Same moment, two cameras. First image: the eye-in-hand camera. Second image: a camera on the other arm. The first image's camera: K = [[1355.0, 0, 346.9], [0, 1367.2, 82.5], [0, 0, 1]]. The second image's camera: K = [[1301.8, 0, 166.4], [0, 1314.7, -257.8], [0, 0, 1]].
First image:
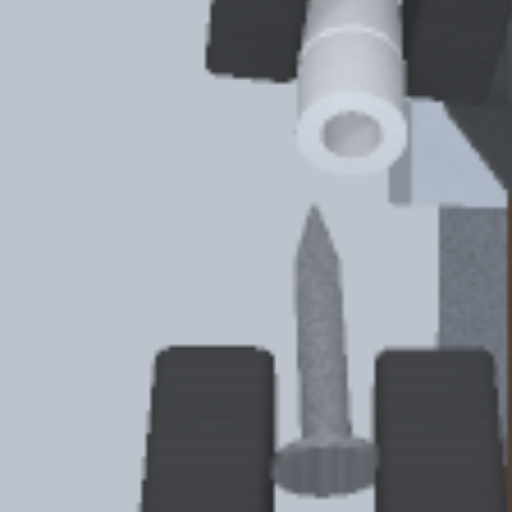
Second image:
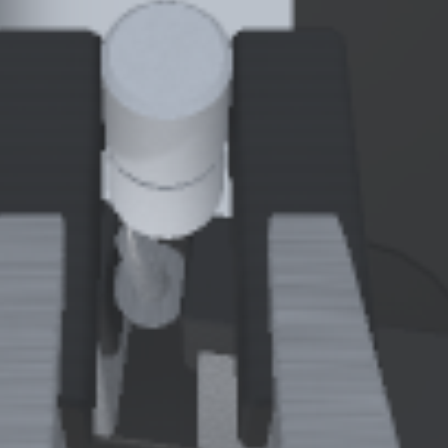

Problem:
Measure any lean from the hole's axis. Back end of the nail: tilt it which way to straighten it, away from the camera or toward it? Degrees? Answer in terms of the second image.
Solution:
Toward the camera, 9°
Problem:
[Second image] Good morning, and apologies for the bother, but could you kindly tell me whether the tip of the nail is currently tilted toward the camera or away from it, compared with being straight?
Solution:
Toward
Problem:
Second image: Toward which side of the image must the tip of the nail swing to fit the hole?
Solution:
Right
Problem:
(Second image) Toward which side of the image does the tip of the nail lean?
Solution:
Left
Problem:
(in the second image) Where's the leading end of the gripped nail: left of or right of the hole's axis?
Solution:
left
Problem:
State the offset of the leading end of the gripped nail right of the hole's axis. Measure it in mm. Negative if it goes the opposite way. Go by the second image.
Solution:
-3.7
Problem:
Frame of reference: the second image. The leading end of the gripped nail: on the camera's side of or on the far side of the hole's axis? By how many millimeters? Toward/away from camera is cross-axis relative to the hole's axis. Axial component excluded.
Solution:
0.5 mm to the far side
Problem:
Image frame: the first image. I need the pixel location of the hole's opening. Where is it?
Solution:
[351, 135]
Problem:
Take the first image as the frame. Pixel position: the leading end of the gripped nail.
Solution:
[313, 206]
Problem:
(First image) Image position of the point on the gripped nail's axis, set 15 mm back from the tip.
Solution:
[321, 342]
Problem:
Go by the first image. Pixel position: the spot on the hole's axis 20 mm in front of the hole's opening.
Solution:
[353, 280]
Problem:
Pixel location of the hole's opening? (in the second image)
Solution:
[165, 181]
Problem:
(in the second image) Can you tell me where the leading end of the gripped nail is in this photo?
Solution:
[130, 224]
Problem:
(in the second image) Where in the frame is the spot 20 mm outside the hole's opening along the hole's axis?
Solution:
[165, 264]
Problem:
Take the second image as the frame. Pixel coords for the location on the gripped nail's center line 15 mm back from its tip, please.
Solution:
[143, 260]
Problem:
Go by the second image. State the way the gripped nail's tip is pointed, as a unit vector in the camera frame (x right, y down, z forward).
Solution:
[-0.08, -0.57, -0.82]
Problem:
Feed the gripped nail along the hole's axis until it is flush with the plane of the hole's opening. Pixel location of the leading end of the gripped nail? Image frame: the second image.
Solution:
[128, 177]
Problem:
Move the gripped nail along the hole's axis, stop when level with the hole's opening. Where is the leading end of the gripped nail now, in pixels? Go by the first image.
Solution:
[315, 133]
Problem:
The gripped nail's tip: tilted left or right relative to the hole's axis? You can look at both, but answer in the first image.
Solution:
left
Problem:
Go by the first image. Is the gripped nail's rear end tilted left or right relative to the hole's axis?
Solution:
right
